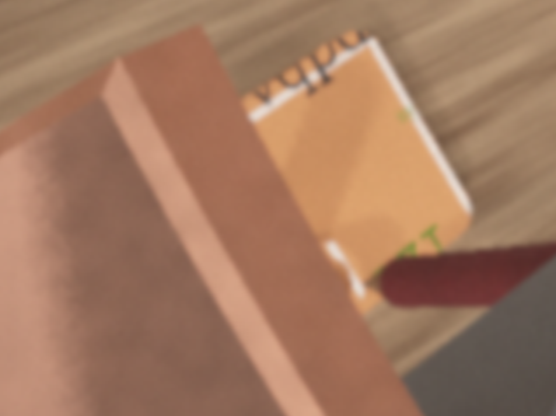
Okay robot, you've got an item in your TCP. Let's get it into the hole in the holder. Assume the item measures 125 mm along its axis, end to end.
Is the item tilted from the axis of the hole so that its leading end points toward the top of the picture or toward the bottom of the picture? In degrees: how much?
0.3° up
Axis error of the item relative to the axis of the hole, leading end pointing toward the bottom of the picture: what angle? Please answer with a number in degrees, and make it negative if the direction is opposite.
-0.3
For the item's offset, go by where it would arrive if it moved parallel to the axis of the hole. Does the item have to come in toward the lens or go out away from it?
in
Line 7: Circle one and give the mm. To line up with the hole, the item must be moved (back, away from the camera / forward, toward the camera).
Forward, toward the camera, 4.0 mm
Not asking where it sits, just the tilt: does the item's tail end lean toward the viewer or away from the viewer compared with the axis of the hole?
Toward
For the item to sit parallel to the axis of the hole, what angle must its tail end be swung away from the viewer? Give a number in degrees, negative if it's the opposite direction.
4.2
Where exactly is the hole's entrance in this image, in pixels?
(329, 282)
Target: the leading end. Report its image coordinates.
(364, 284)
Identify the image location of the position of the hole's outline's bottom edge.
(331, 309)
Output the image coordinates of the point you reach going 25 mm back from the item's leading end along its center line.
(421, 281)
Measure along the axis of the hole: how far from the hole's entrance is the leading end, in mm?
7.2 mm
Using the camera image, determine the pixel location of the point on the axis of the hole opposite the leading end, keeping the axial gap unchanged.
(345, 281)
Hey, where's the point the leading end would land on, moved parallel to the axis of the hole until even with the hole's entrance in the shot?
(347, 285)
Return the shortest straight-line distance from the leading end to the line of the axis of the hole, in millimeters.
4.1
